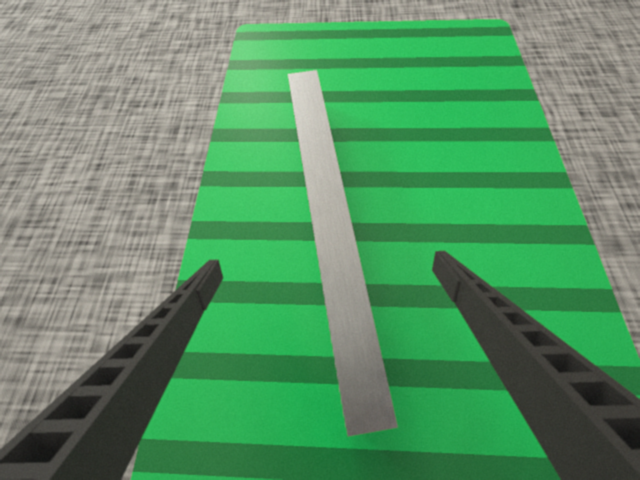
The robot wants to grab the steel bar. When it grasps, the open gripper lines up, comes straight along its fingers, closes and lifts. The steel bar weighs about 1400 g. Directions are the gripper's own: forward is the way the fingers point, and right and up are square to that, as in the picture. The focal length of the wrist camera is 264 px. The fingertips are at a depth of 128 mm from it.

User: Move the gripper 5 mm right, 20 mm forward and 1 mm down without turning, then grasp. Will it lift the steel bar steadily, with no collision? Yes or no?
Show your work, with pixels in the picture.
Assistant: Open fingertips: (242, 249) and (428, 241)
Their height above the table: 38 mm
Way in: clear.
Between the pads: nothing. They close 4 mm to the side of it.
Answer: No

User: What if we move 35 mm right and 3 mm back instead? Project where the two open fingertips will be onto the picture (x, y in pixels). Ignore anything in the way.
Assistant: (291, 269) and (510, 261)

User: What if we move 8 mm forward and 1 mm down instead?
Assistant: (227, 261) and (426, 253)

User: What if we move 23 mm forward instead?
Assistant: (235, 245) and (417, 238)

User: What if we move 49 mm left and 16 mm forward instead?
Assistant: (143, 255) and (330, 247)
